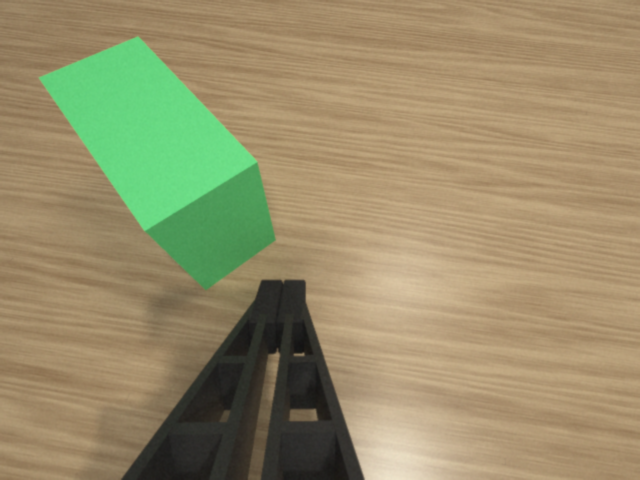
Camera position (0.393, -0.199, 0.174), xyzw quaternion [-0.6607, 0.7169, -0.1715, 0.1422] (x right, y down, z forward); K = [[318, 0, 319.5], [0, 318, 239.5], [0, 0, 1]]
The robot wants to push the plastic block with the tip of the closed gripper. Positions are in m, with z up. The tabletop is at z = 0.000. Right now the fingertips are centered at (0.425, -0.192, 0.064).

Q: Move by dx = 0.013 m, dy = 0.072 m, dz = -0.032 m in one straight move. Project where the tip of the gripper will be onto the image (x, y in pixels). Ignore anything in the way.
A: (127, 296)

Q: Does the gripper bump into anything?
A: No

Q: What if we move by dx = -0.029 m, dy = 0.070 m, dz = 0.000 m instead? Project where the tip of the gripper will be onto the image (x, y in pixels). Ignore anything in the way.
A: (55, 404)

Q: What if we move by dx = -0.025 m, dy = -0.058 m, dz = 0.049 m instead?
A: (571, 326)

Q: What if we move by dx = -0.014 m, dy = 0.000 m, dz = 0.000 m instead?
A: (285, 335)

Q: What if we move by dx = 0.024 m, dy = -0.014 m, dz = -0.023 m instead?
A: (317, 253)
